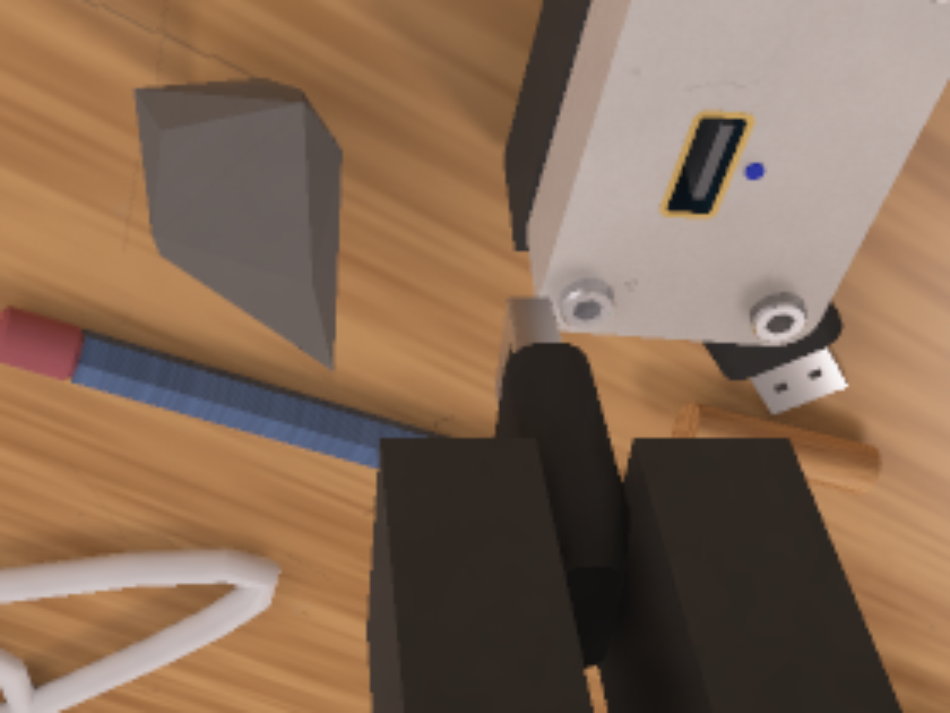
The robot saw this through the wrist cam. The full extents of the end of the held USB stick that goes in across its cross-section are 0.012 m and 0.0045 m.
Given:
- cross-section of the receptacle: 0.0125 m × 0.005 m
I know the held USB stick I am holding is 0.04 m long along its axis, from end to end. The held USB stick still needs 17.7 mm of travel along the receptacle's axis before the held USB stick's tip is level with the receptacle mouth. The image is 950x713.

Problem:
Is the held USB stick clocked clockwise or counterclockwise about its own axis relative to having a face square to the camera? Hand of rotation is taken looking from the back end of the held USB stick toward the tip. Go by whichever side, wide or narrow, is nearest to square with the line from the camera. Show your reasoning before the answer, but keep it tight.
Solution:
Across its tip, its midline runs from (500, 344) to (543, 344)
Square to the camera, that would run from (500, 349) to (543, 339)
So it's rolled about 17° clockwise
Final answer: clockwise
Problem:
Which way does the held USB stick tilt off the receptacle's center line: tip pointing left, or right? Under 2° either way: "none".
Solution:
left
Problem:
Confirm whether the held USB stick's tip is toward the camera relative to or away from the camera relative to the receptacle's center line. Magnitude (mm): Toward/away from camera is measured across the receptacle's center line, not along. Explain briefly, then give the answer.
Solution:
Tip at (521, 344), receptacle at (705, 166)
Gap along the axis ≈ 17.7 mm
Pushed straight in, it lands at (508, 230)
Its miss has a component of 16.9 px away from the camera
Scale that way ≈ 7.05 px/mm
Offset = 16.9 / 7.05 = 2.4 mm
Final answer: away, 2.4 mm
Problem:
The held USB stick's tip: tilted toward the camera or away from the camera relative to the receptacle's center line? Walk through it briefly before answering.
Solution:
Tip at (521, 344)
30 mm back along its center line: (564, 540)
If it were straight, that would be at (549, 577)
The difference has a component of 29.9 px toward the camera
At about 6.49 px/mm, that's 29.9 / 6.49 = 4.6 mm
Its back end leans asin(4.6 / 30) = 9° that way, so its tip points away from the camera
Final answer: away
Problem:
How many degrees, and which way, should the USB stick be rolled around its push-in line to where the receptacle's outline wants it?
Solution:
4° clockwise.
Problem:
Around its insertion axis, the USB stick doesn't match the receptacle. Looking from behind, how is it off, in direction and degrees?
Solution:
Counter-clockwise by 4°
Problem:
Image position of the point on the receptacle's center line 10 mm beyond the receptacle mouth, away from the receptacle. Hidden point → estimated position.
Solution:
(721, 229)
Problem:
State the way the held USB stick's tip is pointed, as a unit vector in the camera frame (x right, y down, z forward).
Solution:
[0.00, -0.69, 0.72]
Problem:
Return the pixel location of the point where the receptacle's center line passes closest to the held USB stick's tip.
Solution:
(734, 281)
